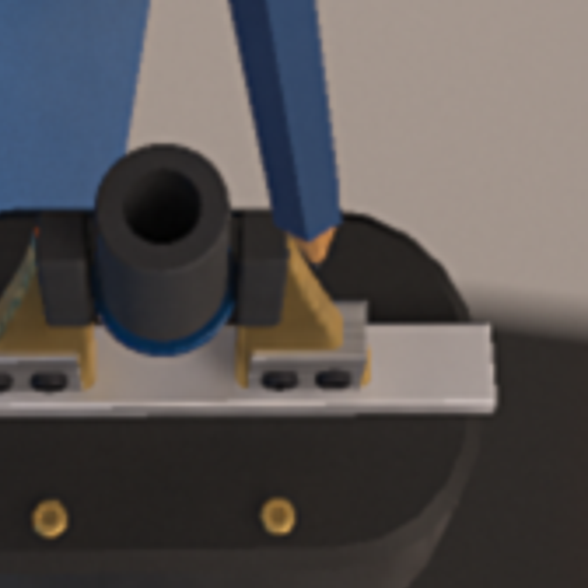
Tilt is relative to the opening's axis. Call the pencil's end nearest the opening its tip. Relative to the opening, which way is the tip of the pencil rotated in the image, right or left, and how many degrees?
Right, 6.6 degrees
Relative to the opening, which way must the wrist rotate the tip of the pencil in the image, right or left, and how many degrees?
Left, 6.6 degrees
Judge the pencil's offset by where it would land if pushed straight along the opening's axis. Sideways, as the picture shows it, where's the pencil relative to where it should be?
Too far right
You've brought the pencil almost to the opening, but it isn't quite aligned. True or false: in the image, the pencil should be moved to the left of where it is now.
True
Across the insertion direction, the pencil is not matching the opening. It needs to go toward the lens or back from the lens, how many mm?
Back from the lens, 11.9 mm.
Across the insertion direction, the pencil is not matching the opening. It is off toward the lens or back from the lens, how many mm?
Toward the lens, 11.9 mm.
